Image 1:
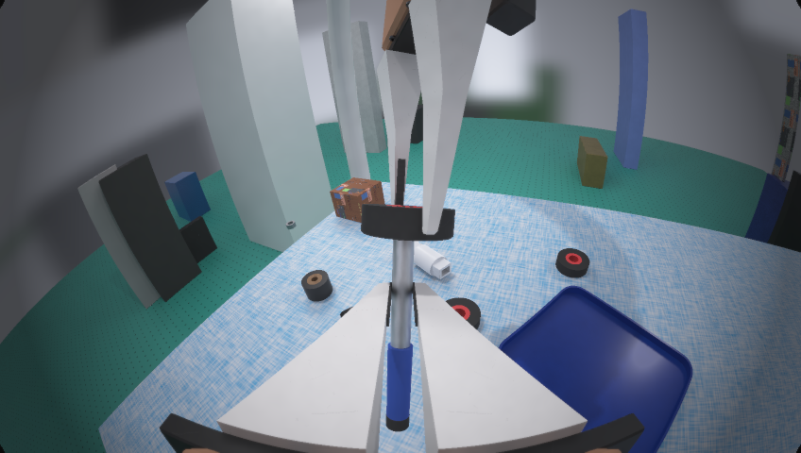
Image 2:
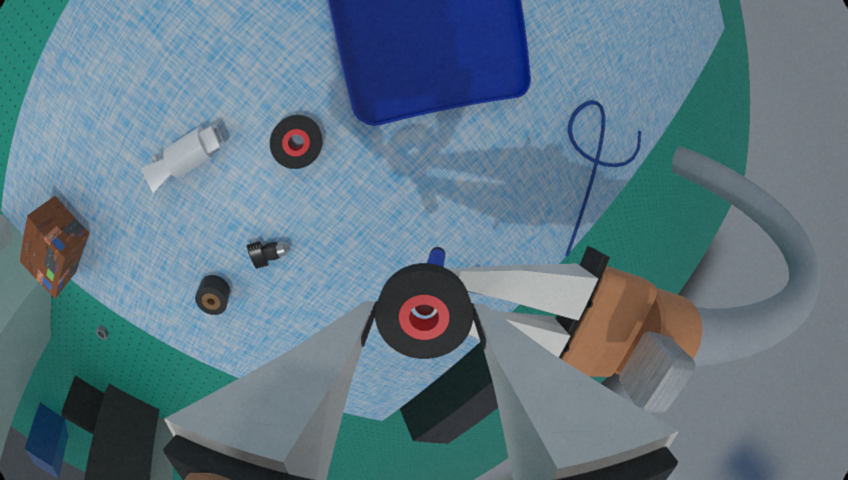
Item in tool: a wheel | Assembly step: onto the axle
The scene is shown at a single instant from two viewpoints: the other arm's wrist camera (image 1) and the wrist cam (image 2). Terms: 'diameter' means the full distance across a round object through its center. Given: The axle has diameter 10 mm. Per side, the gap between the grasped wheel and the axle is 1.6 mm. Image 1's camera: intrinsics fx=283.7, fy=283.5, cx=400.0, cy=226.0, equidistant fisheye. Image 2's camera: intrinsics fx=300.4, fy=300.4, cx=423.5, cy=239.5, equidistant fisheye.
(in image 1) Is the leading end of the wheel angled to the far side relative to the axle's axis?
Yes

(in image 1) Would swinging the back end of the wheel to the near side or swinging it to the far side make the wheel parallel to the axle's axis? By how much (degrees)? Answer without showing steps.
5 degrees to the far side

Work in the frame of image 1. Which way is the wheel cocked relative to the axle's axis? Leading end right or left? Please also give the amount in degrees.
2 degrees left

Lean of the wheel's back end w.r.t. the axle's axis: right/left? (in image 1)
Right

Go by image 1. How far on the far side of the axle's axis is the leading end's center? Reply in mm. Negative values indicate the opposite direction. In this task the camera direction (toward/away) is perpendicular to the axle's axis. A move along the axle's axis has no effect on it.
0.3

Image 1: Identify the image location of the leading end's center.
[407, 234]

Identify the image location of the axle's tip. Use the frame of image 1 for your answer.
[403, 240]

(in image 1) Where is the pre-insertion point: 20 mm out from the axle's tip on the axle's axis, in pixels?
[405, 197]

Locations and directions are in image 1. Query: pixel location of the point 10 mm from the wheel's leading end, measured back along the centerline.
[408, 212]

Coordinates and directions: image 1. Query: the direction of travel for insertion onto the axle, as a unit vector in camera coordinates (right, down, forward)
[-0.03, 1.00, 0.01]

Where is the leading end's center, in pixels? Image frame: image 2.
[424, 306]

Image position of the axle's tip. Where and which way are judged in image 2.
[424, 306]

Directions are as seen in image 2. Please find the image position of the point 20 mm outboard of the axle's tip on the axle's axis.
[419, 325]

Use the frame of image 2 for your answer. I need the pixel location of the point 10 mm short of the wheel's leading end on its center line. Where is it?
[424, 315]

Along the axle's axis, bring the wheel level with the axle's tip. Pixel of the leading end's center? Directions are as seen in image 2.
[425, 303]

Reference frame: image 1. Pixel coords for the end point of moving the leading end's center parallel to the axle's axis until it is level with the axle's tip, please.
[406, 240]

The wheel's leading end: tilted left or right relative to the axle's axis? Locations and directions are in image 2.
Left

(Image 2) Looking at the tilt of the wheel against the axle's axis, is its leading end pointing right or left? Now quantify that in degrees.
5 degrees left
